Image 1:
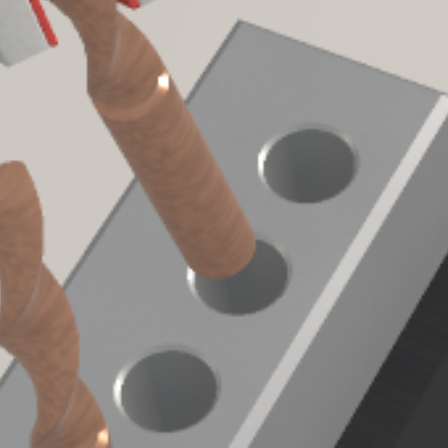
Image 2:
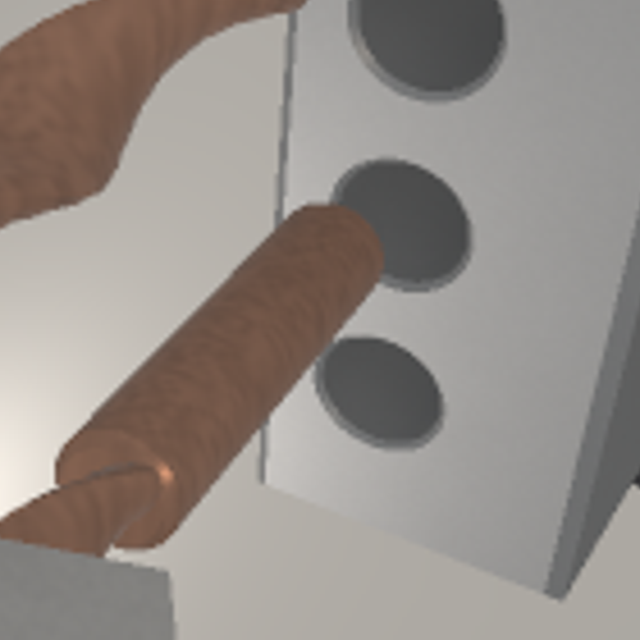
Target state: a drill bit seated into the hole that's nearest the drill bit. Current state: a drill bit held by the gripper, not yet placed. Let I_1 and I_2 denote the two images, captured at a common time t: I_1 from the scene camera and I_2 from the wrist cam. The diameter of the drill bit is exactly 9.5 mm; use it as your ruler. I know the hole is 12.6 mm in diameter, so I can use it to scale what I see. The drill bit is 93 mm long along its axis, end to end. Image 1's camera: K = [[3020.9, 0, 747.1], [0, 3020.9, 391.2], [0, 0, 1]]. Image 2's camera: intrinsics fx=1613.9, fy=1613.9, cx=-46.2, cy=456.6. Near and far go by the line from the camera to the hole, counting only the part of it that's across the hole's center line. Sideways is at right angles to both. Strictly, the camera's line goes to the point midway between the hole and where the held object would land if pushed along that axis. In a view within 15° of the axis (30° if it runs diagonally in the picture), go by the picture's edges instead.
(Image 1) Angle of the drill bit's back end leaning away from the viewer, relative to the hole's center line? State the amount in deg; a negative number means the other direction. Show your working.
Leading end at (221, 249)
50 mm back along its center line: (105, 43)
If it were straight, that would be at (168, 2)
The difference has a component of 24.3 px toward the viewer
At about 6.73 px/mm, that's 24.3 / 6.73 = 3.6 mm
Its back end leans asin(3.6 / 50) = 4° that way, so its leading end points away from the viewer
So: -4
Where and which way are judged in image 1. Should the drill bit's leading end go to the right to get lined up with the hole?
Yes
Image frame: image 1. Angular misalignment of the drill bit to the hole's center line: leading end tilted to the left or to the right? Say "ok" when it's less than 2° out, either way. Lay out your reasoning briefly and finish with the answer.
Leading end at (221, 249)
50 mm back along its center line: (105, 43)
If it were straight, that would be at (168, 2)
The difference has a component of 70.0 px to the left
At about 8.8 px/mm, that's 70.0 / 8.8 = 8.0 mm
Its back end leans asin(8.0 / 50) = 9° that way, so its leading end points to the right
So: Right
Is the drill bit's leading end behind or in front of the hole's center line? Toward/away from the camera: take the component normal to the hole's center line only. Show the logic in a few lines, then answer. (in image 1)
Image 1: leading end at (221, 249), hole at (240, 272)
Image 2: leading end at (332, 250), hole at (399, 226)
Let g be the gap along the axis, d the offset away from image 1's camera, and s the offset to the right in image 1
s ≈ -1.7 mm
In image 1 it looks 3.4 mm out along the axis: 0.57 g + 0.82 d = 3.4
In image 2 it looks -3.0 mm across the axis (right is positive): 0.91 d - 0.42 s = -3.0
Solving: g = 11.8 mm, d = -4.1 mm
So: In front
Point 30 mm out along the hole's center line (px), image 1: (211, 137)
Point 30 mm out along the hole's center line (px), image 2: (239, 414)
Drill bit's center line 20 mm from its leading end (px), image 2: (239, 354)
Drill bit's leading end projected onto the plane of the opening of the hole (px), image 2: (392, 183)
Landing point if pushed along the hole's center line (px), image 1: (232, 300)
